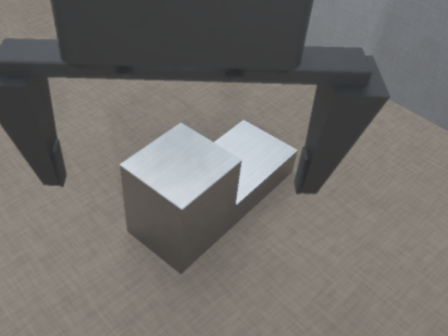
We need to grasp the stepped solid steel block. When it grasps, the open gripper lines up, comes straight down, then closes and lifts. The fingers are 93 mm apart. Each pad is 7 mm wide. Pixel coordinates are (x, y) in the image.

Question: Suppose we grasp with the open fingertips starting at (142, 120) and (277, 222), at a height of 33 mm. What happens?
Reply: It's held firmly, and lifts cleanly.
